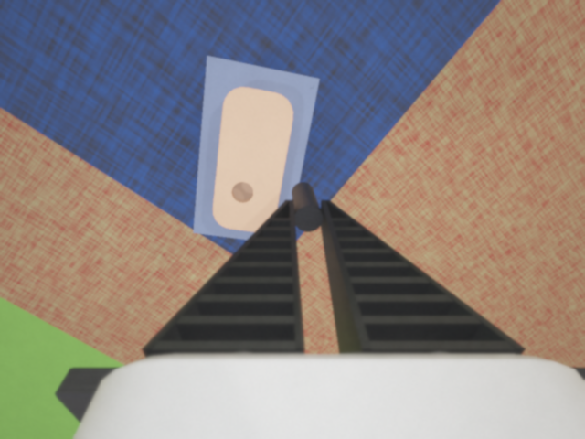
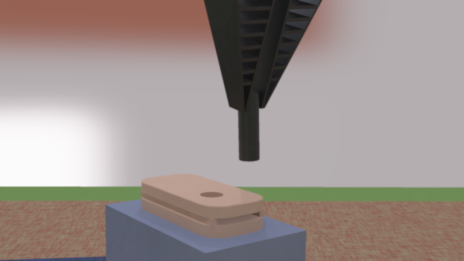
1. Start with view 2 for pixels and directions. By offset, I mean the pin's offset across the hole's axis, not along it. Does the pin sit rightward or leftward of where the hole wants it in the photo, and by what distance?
Rightward, 19 mm
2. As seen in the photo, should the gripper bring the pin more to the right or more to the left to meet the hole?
It should bring it more to the left.
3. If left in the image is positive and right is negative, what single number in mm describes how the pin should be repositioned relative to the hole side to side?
+19 mm
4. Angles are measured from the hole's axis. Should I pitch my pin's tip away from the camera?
No.
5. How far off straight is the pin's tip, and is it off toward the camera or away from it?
4°, away from the camera
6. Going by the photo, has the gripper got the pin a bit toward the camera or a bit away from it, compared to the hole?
A bit away from the camera, 25 mm.
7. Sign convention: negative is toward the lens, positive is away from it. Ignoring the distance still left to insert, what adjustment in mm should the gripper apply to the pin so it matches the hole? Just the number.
-25
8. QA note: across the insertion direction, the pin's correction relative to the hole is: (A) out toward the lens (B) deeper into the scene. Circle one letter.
A
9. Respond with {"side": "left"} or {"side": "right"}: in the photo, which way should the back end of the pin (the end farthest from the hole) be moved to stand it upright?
{"side": "right"}
